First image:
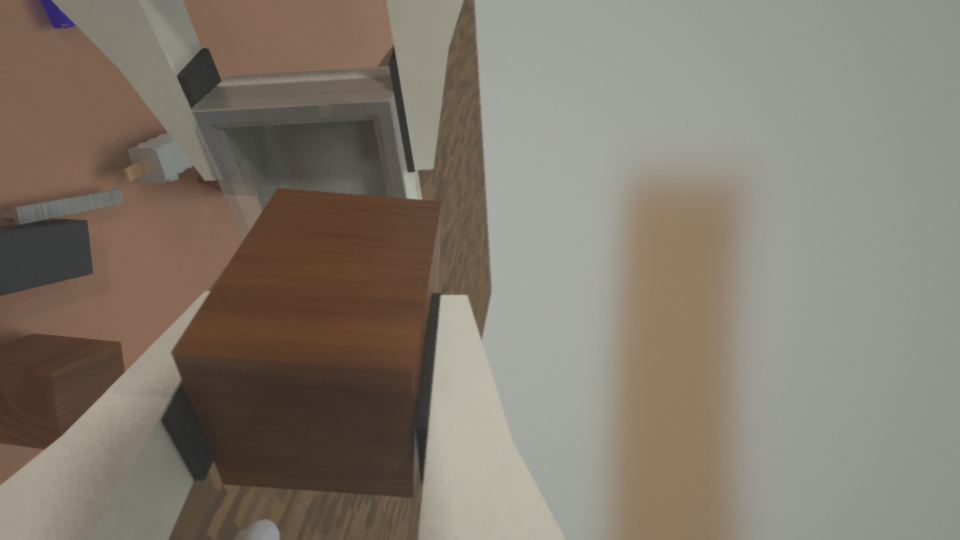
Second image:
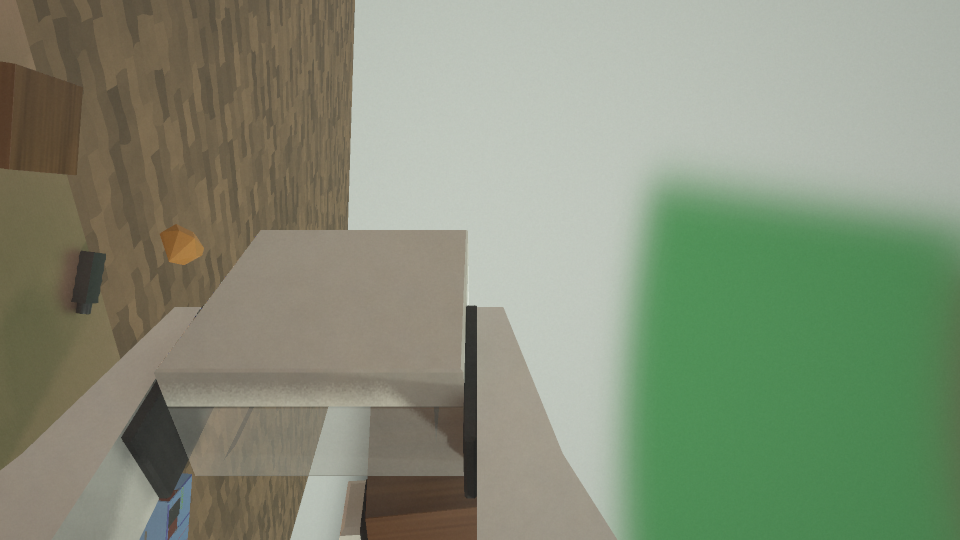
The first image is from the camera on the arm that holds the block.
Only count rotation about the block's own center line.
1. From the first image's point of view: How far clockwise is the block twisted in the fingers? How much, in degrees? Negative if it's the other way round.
3
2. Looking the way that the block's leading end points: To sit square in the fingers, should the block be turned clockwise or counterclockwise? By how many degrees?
Counterclockwise, 3°
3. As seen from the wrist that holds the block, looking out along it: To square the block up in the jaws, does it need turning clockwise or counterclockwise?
Counterclockwise
